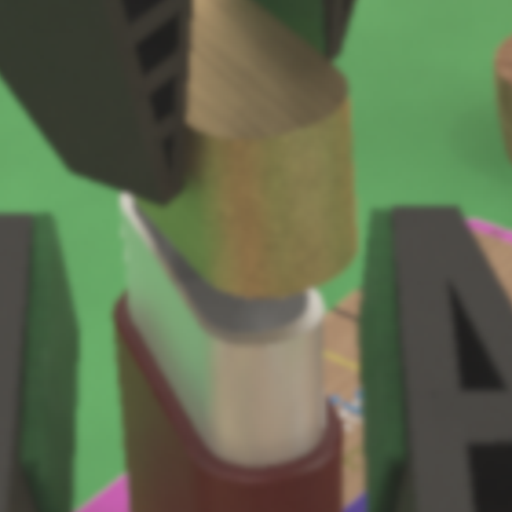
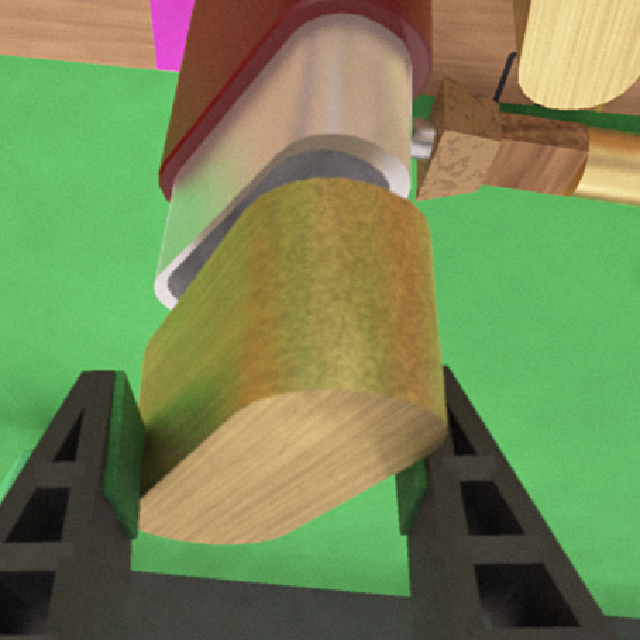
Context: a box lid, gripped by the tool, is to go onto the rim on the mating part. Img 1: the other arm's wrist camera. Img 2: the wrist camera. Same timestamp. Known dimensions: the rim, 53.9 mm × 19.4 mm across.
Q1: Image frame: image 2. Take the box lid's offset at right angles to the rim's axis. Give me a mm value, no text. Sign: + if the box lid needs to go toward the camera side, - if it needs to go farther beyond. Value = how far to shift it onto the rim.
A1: -2

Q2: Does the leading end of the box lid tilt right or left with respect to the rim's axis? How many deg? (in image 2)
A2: left, 4°

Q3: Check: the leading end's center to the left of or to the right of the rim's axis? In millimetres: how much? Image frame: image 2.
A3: right, 1 mm

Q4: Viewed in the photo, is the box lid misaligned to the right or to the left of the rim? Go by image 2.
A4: Right

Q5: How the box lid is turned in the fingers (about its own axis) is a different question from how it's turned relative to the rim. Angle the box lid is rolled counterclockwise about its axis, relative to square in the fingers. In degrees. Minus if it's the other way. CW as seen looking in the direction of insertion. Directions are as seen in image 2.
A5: -27

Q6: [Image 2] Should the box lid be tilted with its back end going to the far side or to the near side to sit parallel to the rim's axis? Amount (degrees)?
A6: near side, 1°

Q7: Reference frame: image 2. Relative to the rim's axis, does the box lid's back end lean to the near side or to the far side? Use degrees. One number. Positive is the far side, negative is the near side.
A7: 1

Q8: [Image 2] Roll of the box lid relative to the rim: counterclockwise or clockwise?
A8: counterclockwise

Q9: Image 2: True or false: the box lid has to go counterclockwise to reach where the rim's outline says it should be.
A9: False.
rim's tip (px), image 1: [216, 249]
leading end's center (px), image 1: [219, 193]
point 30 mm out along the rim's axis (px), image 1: [208, 81]
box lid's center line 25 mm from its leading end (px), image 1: [203, 51]
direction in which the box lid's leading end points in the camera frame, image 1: [0.08, 0.84, 0.54]
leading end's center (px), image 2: [270, 304]
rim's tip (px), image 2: [268, 246]
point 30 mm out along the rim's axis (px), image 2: [247, 427]
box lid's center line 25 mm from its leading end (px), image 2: [265, 472]
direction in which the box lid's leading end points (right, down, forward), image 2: [0.02, -0.87, 0.49]
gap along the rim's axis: 12 mm
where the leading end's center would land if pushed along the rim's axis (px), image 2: [277, 238]
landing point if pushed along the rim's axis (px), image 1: [222, 257]
